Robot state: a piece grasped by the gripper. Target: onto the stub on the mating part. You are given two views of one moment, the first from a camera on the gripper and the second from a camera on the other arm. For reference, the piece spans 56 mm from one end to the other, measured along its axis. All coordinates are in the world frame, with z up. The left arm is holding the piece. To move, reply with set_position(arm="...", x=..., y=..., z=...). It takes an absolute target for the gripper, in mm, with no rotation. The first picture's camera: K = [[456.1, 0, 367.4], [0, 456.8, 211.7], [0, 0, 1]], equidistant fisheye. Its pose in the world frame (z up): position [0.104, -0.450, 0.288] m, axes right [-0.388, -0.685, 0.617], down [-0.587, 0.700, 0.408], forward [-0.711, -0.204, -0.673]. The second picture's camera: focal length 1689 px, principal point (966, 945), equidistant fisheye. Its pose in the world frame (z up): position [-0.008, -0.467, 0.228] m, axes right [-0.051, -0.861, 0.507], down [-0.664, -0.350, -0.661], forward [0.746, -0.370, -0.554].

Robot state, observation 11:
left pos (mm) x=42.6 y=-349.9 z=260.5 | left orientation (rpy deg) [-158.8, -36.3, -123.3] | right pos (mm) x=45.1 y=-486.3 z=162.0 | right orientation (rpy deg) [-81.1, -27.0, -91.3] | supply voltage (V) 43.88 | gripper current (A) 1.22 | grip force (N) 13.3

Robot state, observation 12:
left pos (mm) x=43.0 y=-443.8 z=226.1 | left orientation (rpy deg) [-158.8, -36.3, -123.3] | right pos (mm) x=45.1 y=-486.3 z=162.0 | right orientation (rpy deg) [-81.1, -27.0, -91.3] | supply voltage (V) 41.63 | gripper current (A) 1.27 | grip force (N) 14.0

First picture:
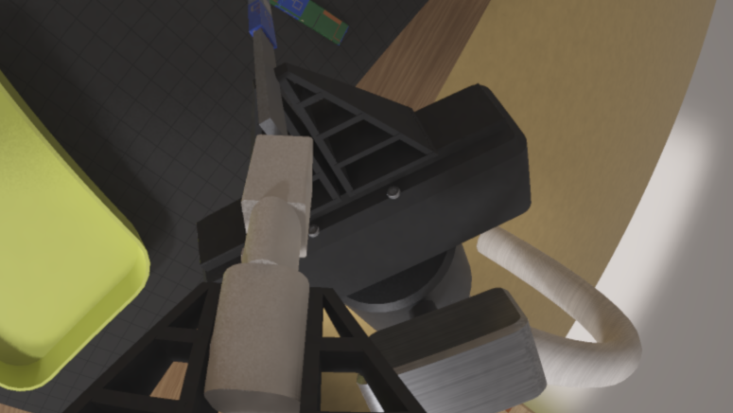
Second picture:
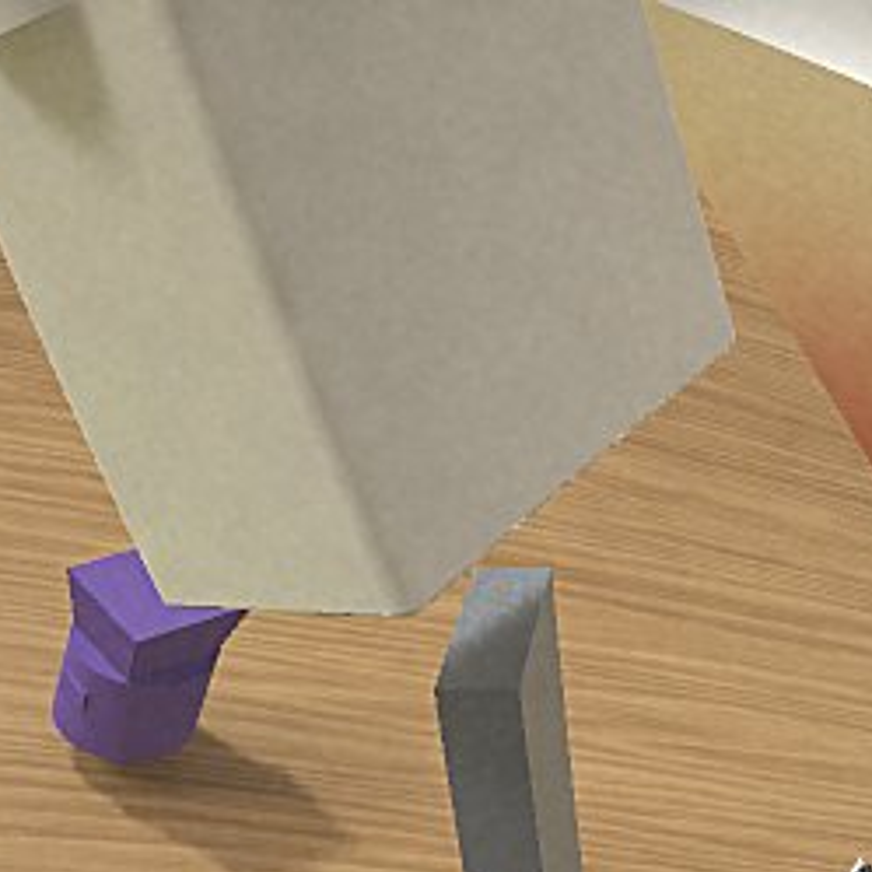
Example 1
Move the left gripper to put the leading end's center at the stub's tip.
set_position(arm="left", x=46.7, y=-447.6, z=218.5)
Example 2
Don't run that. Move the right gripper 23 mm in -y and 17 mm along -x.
set_position(arm="right", x=28.1, y=-509.3, z=162.0)
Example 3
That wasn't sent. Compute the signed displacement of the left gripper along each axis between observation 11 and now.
x=0.4 y=-93.9 z=-34.4
